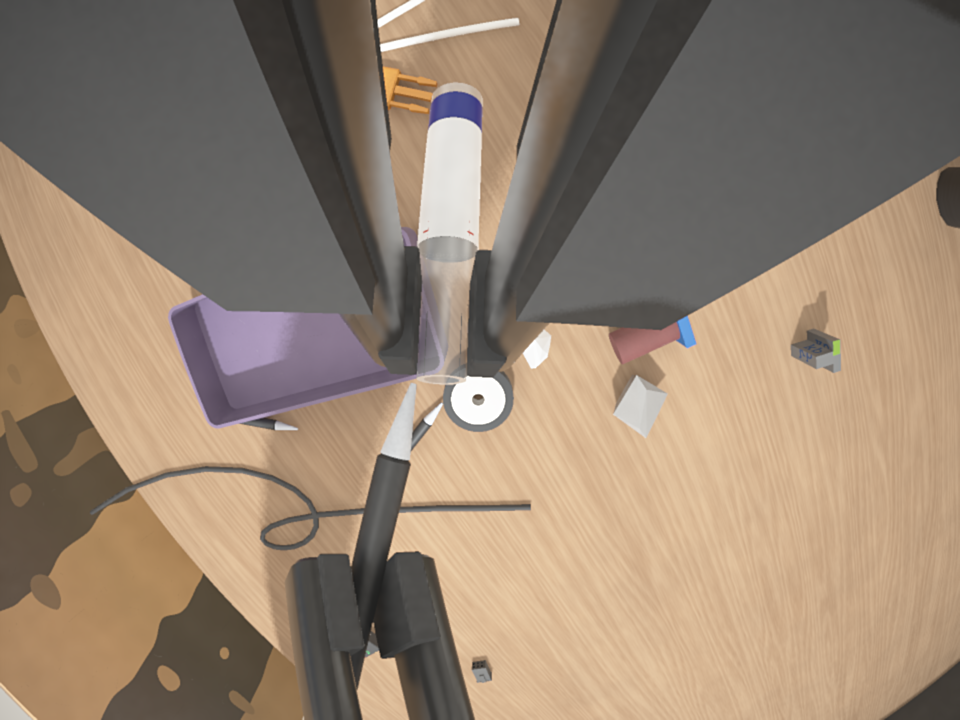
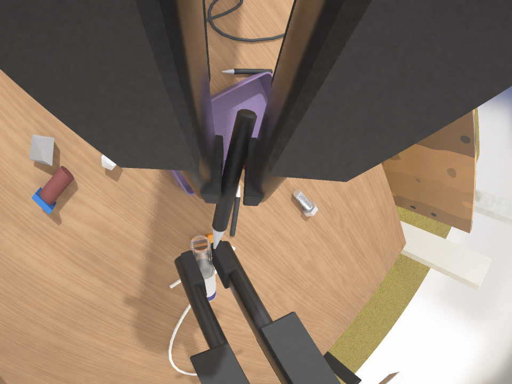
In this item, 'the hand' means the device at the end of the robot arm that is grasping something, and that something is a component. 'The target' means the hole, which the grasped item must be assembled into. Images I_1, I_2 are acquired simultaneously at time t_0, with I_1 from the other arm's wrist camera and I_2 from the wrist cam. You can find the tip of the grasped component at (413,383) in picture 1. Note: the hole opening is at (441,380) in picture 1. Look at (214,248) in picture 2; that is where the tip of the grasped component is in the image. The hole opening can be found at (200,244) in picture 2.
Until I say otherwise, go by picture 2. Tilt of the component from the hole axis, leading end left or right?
left
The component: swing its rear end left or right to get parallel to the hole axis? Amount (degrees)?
left, 10°
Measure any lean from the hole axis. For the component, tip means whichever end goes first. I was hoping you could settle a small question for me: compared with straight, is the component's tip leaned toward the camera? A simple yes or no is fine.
Yes
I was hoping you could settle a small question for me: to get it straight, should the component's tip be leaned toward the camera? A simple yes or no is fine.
No
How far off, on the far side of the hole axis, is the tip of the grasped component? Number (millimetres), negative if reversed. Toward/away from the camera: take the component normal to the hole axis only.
-4.7
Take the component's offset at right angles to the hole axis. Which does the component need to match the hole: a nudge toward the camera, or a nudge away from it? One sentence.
It needs a nudge away from the camera.
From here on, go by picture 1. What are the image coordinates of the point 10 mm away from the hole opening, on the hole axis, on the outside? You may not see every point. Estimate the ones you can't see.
(440,420)
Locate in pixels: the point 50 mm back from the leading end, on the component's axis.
(364,582)
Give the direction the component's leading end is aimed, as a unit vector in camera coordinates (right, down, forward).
[0.25, -0.96, 0.11]
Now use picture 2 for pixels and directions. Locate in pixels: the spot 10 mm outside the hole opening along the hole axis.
(199,235)
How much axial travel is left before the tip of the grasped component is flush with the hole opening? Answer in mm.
2.4 mm
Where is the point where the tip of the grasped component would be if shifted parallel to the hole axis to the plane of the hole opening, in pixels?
(214,250)
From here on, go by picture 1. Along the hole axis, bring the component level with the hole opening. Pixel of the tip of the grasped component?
(414,373)
